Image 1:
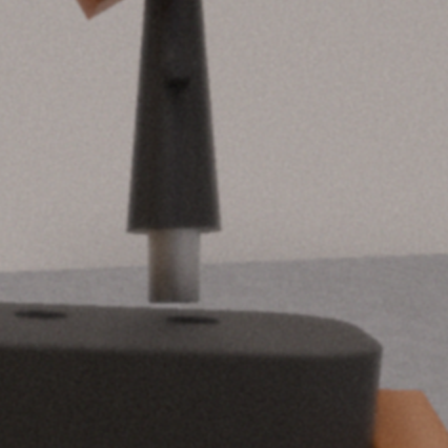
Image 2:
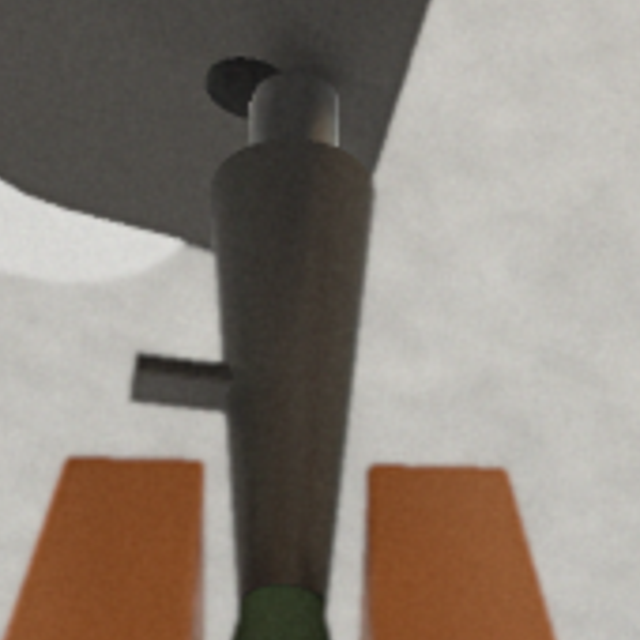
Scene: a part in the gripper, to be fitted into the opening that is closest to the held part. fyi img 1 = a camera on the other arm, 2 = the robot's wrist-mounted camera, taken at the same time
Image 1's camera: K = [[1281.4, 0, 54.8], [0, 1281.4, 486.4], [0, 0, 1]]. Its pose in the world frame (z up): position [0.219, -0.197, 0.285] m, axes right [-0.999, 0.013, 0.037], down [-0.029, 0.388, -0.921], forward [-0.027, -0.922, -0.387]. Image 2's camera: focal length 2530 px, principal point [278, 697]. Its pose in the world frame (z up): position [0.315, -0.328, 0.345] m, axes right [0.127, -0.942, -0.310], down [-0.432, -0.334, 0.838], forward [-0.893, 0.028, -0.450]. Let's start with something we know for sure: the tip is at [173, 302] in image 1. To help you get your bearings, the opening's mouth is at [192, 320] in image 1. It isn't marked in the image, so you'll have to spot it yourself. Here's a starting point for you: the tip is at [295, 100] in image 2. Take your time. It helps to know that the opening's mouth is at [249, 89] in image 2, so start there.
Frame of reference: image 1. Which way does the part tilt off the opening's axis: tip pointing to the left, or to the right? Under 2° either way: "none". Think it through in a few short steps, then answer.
Tip at [173, 302]
20 mm back along its center line: [173, 82]
If it were straight, that would be at [186, 78]
The difference has a component of 13.5 px to the left
At about 11.06 px/mm, that's 13.5 / 11.06 = 1.2 mm
Its back end leans asin(1.2 / 20) = 3° that way, so its tip points to the right
Final answer: Right

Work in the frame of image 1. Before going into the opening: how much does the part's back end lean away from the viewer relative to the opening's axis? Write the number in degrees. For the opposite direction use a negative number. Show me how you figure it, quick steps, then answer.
If it were straight, the part would be seen about 83° from end-on
It's seen about 92° from end-on
Its back end leans 92 - 83 = 9° away from the viewer, so its tip points toward the viewer
Final answer: +9

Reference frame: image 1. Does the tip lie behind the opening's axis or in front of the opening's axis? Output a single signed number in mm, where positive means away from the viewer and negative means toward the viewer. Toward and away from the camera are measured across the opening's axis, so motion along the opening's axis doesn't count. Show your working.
Image 1: tip at [173, 302], opening at [192, 320]
Image 2: tip at [295, 100], opening at [249, 89]
Let g be the gap along the axis, d the offset away from image 1's camera, and s the offset to the right in image 1
s ≈ -1.8 mm
In image 1 it looks 1.6 mm out along the axis: 0.99 g + 0.14 d = 1.6
In image 2 it looks 2.6 mm across the axis (right is positive): 1.0 d - 0.07 s = 2.6
Solving: g = 1.3 mm, d = 2.5 mm
Final answer: +2.5
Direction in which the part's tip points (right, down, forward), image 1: [0.01, 0.99, 0.11]
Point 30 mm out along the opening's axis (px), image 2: [132, 545]
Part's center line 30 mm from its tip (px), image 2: [283, 567]
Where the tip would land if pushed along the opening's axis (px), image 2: [299, 82]
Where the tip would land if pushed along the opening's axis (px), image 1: [173, 315]
